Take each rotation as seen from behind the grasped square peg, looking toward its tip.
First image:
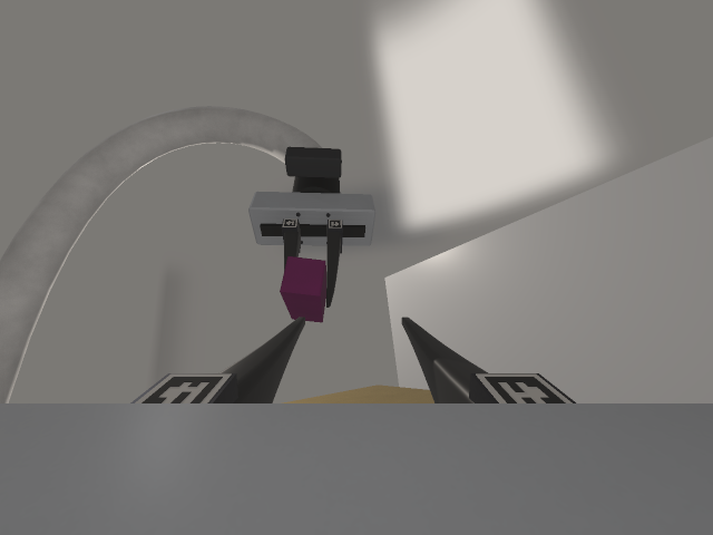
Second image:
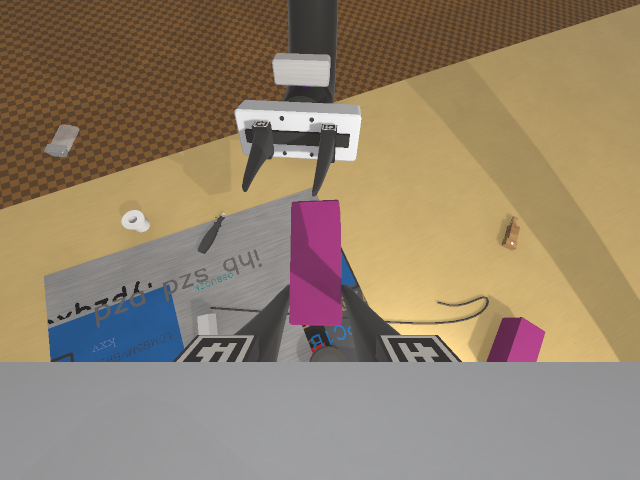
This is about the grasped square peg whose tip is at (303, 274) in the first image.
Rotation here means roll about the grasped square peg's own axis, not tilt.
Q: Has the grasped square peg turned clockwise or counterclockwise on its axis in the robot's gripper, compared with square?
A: counterclockwise
